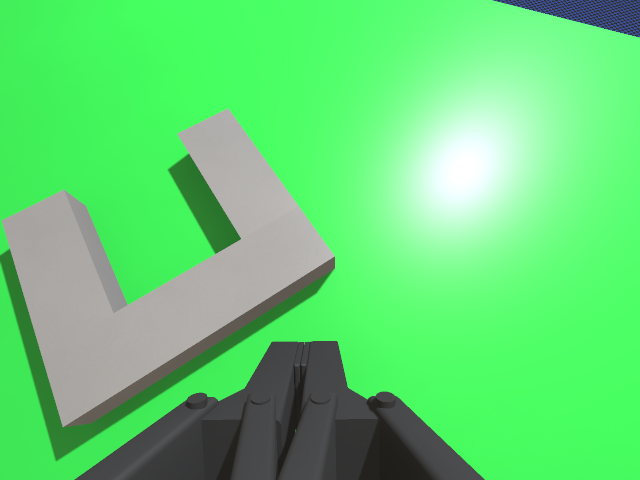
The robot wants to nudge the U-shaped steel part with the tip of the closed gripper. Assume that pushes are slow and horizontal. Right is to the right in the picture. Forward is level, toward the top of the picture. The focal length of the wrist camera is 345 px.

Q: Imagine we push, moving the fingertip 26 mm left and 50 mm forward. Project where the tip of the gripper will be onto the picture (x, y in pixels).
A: (244, 242)

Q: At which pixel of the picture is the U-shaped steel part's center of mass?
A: (175, 258)

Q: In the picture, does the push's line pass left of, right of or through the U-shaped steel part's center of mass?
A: Right of it

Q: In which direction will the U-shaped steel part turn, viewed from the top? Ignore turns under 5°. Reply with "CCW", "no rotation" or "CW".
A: CCW

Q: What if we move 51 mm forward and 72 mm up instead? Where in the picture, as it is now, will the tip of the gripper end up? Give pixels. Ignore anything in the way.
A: (284, 111)
